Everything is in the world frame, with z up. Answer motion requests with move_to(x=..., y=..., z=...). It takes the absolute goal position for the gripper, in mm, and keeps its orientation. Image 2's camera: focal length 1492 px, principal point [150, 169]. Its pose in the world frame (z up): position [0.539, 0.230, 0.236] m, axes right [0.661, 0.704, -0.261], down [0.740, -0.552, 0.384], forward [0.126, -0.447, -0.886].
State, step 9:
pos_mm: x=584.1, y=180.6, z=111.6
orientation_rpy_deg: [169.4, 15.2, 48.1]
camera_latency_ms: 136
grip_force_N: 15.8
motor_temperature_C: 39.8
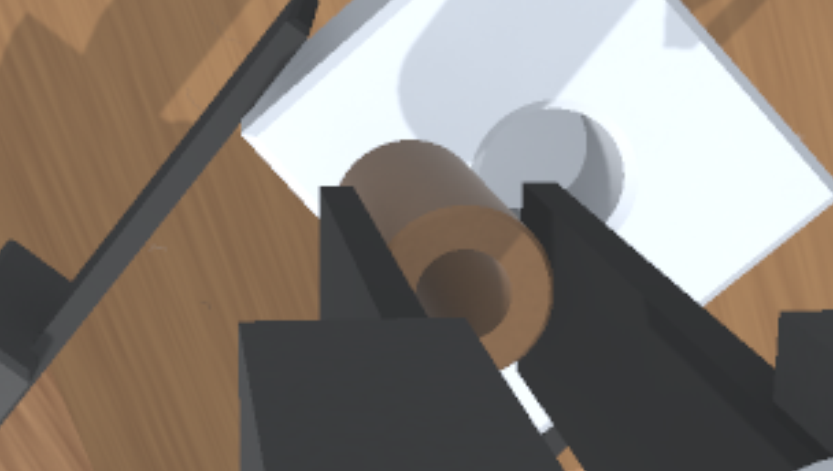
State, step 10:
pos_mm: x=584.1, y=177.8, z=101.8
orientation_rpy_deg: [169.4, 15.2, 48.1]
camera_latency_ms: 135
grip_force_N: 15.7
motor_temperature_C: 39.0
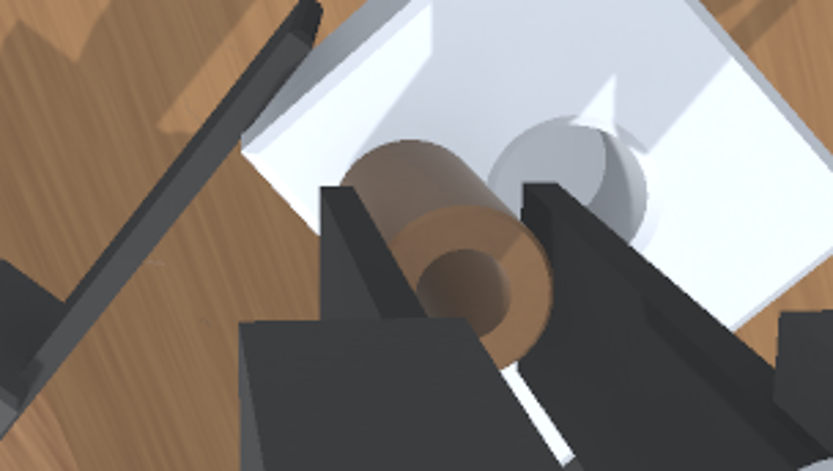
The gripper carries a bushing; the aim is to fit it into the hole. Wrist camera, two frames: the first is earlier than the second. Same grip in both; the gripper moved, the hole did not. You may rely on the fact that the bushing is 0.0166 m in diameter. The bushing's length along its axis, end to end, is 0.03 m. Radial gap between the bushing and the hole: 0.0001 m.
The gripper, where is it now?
x=584.1, y=177.8, z=101.8
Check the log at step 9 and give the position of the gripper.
x=584.1, y=180.6, z=111.6
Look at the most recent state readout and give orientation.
[169.4, 15.2, 48.1]
